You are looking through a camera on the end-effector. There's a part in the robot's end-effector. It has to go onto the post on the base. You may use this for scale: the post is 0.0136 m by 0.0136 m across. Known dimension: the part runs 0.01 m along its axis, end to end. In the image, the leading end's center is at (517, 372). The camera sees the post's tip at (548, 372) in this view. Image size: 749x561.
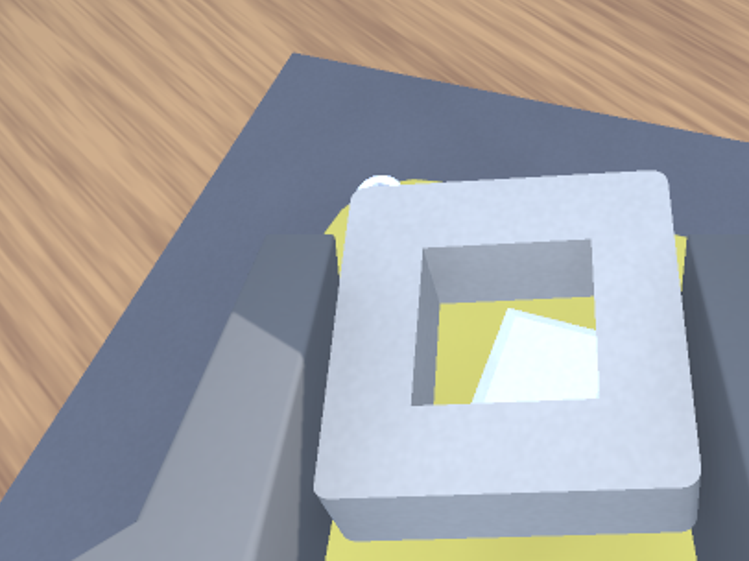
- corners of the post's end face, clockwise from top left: (515, 316), (612, 341), (584, 434), (482, 405)
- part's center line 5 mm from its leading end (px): (511, 345)
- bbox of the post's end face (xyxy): [482, 316, 612, 434]
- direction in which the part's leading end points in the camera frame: [0.11, 0.65, 0.75]
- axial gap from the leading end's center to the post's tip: 0.80 cm
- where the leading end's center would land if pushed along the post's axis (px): (522, 410)
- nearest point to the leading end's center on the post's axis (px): (544, 332)
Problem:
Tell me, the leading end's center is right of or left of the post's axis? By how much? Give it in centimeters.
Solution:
0.30 cm left
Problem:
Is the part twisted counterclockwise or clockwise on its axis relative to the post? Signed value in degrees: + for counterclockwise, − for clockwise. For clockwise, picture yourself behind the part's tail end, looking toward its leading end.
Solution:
18
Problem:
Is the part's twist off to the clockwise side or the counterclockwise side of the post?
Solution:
counterclockwise
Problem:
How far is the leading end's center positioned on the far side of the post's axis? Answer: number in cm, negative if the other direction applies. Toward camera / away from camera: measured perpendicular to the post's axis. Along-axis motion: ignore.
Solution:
-0.37
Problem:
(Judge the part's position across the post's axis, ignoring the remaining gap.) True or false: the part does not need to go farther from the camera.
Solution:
False
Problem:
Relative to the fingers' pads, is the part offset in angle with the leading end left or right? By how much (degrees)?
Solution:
6° right
